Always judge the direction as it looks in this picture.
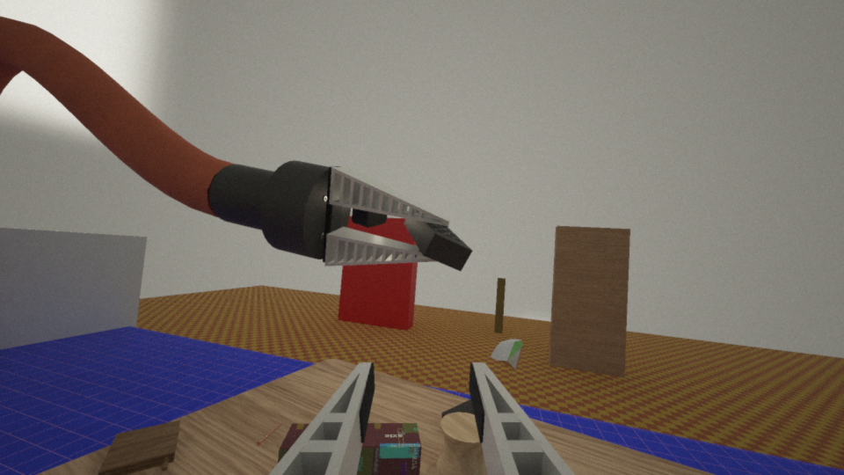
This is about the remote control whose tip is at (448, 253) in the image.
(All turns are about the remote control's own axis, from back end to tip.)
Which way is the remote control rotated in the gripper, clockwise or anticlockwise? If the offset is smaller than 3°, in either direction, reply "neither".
Clockwise
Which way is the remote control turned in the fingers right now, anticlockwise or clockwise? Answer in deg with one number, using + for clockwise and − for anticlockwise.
19
